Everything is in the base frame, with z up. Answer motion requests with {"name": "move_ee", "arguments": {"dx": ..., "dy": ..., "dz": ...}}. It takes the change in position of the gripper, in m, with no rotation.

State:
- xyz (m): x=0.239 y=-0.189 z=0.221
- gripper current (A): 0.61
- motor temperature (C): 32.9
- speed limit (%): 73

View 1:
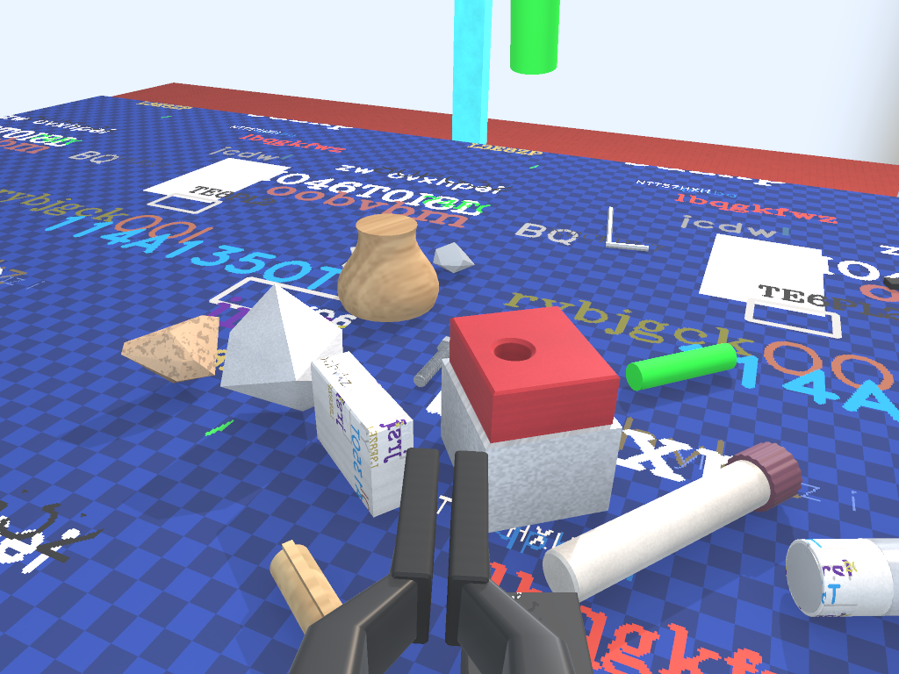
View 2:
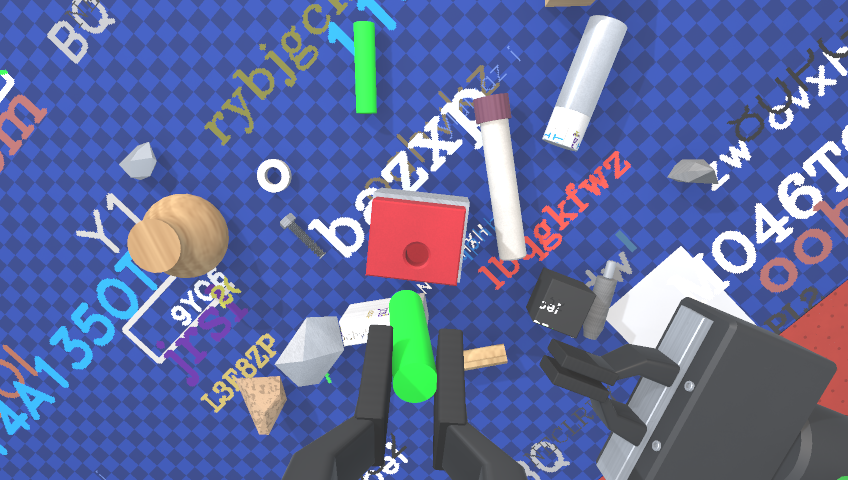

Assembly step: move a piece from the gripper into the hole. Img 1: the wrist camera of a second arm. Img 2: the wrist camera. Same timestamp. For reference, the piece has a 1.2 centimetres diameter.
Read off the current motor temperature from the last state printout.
32.9 C
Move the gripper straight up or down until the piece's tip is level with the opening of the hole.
{"name": "move_ee", "arguments": {"dx": 0.000, "dy": 0.000, "dz": -0.086}}
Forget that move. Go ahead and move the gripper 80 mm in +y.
{"name": "move_ee", "arguments": {"dx": 0.000, "dy": 0.080, "dz": 0.000}}
